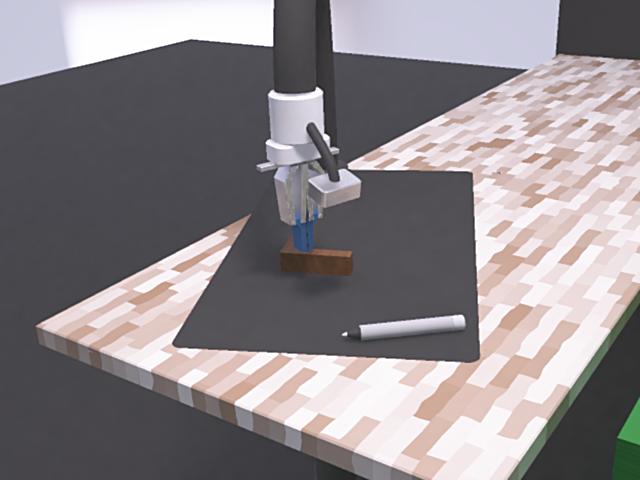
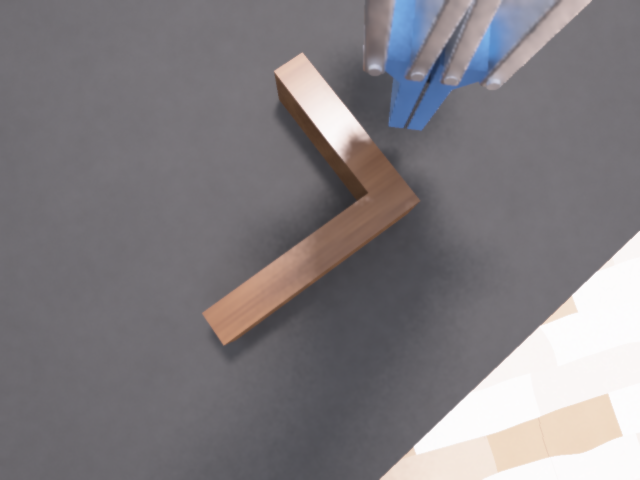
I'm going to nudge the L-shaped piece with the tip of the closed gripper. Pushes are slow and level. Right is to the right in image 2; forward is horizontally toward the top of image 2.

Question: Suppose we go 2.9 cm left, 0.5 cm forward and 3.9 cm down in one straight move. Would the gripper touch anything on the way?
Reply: Yes
